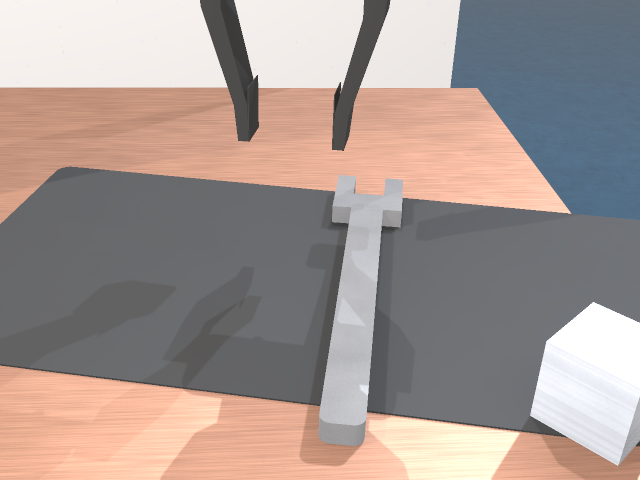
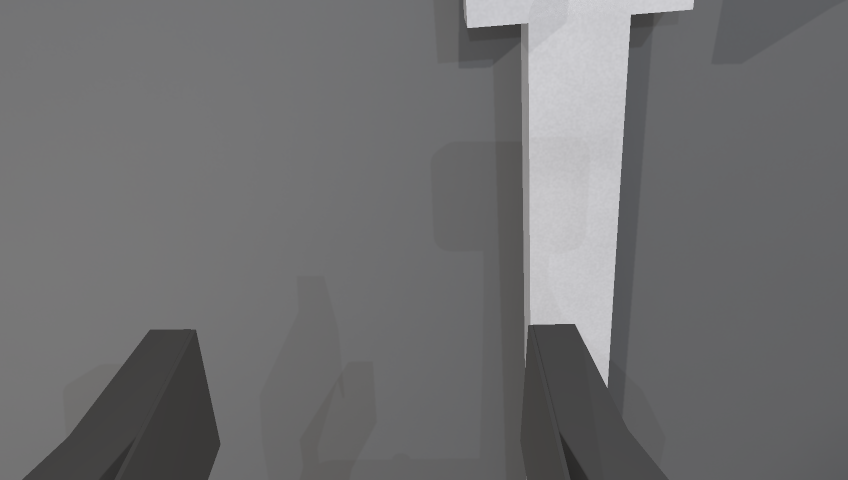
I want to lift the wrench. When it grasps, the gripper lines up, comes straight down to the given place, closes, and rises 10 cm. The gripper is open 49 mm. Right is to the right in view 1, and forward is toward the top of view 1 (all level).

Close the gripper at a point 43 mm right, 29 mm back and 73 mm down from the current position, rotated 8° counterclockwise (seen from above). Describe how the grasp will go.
It's held firmly, and lifts cleanly.
